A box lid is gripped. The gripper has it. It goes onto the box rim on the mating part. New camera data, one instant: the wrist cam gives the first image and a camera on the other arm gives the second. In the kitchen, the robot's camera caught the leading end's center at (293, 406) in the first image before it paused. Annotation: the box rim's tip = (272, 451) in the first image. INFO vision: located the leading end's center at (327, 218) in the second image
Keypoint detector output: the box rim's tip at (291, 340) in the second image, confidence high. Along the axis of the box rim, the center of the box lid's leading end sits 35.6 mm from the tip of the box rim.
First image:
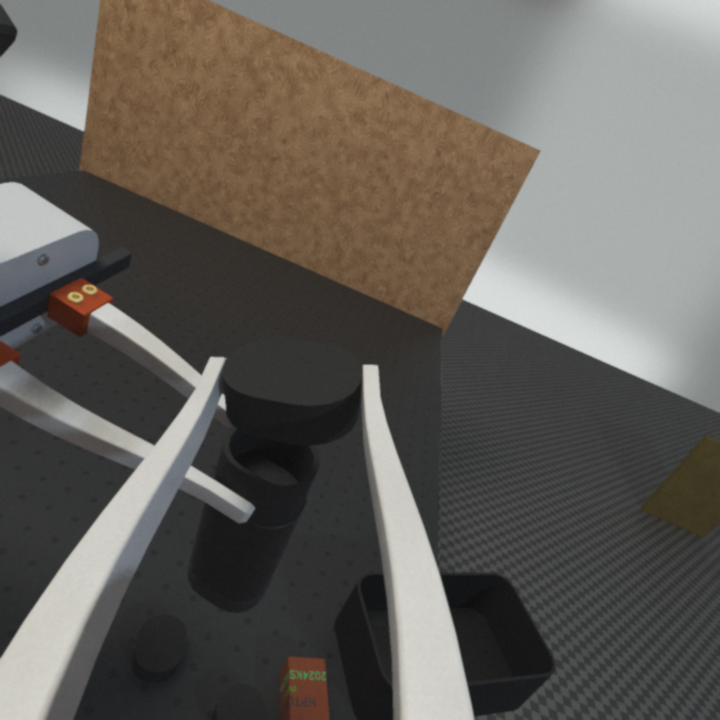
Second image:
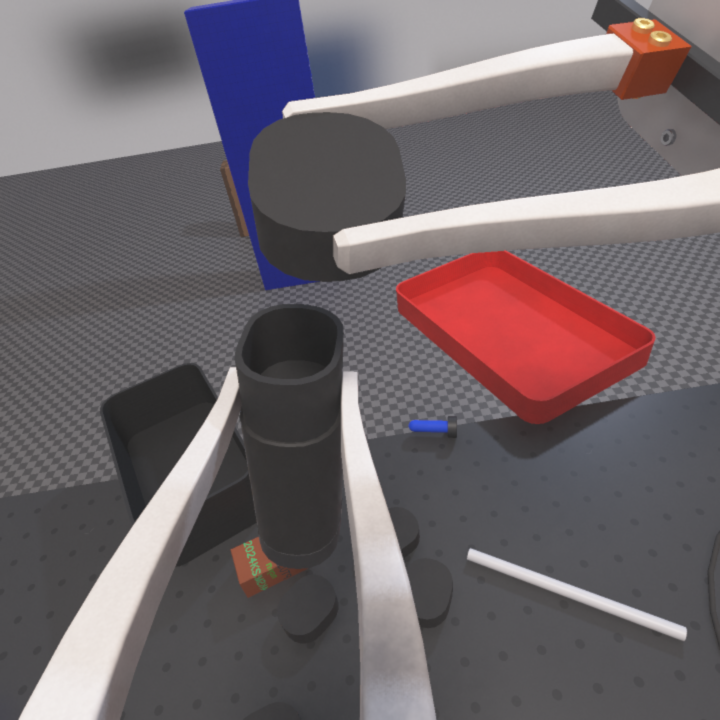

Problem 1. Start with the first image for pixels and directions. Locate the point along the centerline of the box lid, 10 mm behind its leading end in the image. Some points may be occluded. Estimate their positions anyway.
(293, 381)
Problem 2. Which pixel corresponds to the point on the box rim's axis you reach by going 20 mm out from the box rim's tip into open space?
(285, 415)
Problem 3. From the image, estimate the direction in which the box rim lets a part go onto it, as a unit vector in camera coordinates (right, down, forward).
[-0.33, 0.74, 0.58]
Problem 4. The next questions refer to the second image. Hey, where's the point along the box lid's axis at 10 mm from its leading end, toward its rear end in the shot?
(327, 184)
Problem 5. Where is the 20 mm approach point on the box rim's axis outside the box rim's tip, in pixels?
(287, 280)
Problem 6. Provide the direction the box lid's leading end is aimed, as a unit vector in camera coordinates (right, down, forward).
[-0.03, 0.55, 0.84]
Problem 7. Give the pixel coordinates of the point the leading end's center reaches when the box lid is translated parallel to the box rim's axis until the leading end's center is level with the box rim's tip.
(327, 333)
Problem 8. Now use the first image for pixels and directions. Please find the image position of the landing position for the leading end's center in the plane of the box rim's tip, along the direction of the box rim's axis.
(269, 474)
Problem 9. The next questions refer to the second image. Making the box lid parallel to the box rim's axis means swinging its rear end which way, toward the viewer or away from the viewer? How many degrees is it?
16.2 degrees away
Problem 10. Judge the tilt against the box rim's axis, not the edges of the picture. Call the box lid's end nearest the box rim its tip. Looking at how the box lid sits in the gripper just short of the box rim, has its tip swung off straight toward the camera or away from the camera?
Its tip has swung 16.2° away from the camera.
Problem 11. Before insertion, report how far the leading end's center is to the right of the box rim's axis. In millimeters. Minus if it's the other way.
11
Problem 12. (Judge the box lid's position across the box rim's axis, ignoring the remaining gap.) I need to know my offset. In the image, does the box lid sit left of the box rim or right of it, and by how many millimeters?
Right of it, 11 mm
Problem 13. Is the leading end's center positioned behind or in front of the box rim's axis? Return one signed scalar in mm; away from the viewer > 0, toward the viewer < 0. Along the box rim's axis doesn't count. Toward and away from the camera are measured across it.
3
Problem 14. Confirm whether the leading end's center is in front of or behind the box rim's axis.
behind
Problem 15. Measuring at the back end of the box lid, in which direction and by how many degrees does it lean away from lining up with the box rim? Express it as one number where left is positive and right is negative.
+1.9°
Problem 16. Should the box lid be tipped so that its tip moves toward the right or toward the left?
Its tip should move toward the left.
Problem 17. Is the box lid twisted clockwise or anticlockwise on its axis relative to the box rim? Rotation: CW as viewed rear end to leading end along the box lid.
anticlockwise
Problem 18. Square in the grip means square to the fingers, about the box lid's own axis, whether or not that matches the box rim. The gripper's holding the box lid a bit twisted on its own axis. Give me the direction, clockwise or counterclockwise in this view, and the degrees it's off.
Clockwise, 12.6°
